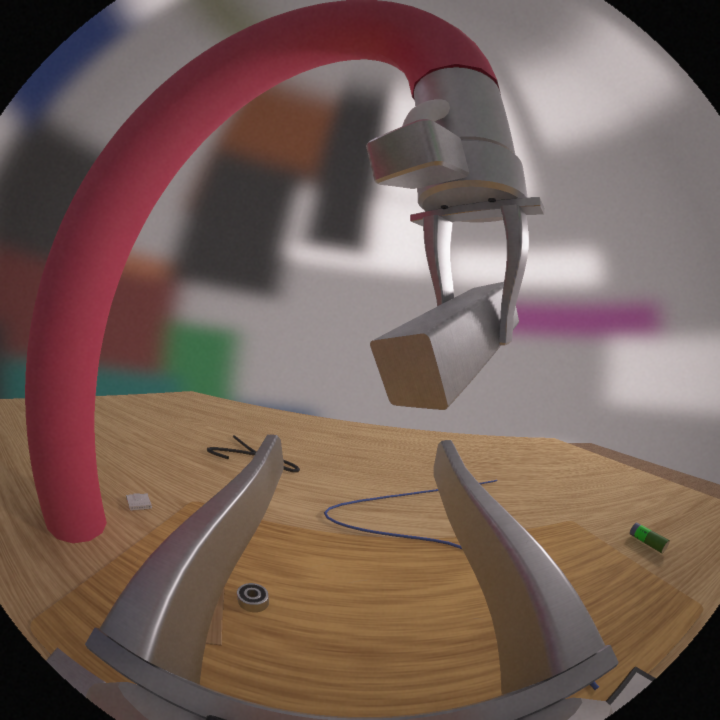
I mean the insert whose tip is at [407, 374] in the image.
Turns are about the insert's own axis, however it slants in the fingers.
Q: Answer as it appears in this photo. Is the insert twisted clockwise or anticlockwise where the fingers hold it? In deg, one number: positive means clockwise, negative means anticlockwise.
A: -12.0
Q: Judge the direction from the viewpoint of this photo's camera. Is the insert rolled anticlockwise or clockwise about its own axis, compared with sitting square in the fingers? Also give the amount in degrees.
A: Anticlockwise, 12.0°
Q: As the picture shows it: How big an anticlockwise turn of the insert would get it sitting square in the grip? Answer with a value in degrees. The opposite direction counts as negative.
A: -12.0
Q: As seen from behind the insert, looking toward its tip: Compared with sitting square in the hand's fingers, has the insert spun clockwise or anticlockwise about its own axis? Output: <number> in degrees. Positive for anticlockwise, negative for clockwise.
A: -12.0
